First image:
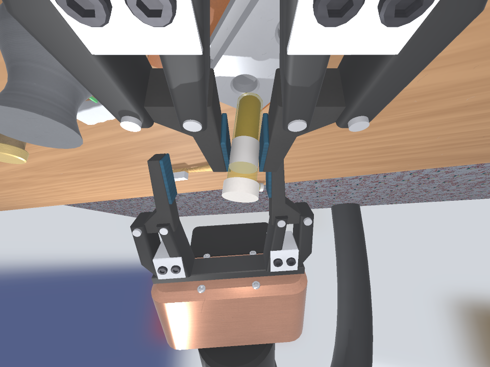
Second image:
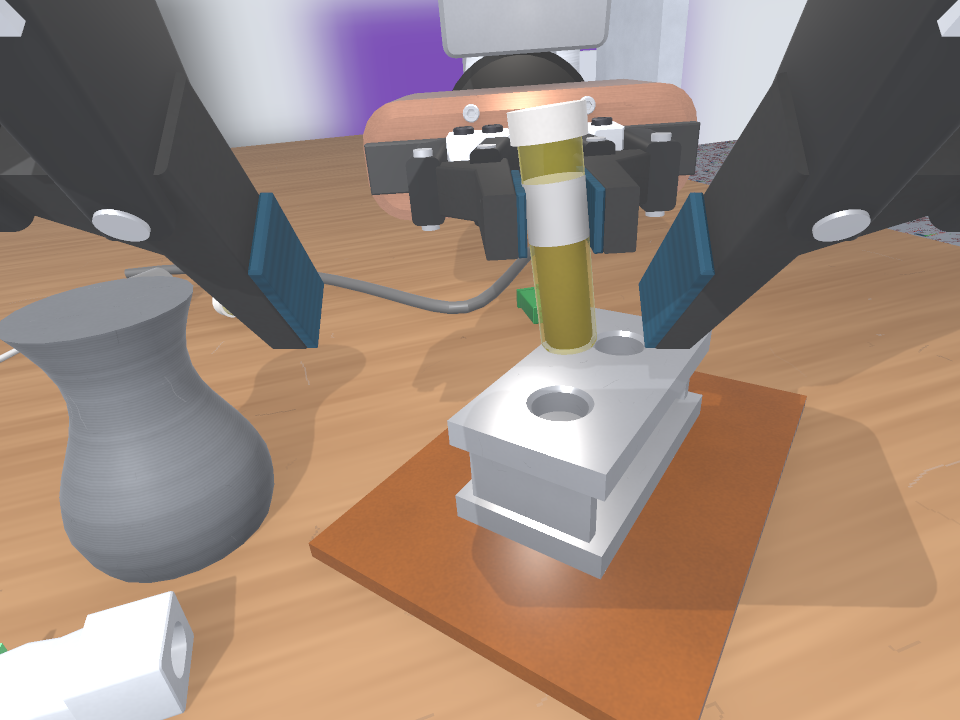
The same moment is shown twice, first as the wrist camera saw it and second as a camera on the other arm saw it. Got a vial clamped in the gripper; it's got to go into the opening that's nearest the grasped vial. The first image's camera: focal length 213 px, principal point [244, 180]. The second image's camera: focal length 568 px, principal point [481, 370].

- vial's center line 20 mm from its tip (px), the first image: [246, 138]
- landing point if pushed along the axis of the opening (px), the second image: [568, 392]
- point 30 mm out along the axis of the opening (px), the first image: [245, 140]
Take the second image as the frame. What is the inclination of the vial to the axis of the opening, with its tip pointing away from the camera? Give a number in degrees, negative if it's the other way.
-2
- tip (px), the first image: [250, 100]
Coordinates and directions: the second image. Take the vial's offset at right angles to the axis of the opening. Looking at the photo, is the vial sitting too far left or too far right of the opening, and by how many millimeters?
Too far right, 1.9 mm
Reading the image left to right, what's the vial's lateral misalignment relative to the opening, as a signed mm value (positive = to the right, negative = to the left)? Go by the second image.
+1.9 mm
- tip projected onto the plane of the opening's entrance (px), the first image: [250, 79]
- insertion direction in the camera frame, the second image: [0.06, 0.88, 0.48]
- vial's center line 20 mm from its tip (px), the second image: [560, 249]
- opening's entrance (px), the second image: [559, 402]
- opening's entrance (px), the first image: [245, 85]
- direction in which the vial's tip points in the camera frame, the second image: [0.16, 0.89, 0.43]
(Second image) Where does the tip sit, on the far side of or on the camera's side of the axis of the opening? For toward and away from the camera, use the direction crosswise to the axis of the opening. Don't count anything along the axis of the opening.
far side
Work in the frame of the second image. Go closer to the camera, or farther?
Closer.
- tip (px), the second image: [569, 344]
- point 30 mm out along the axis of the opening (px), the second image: [560, 266]
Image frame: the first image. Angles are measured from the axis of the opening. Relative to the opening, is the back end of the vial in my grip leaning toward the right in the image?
No
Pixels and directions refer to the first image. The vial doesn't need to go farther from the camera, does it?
Yes, it does.
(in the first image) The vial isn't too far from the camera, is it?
No, it isn't.
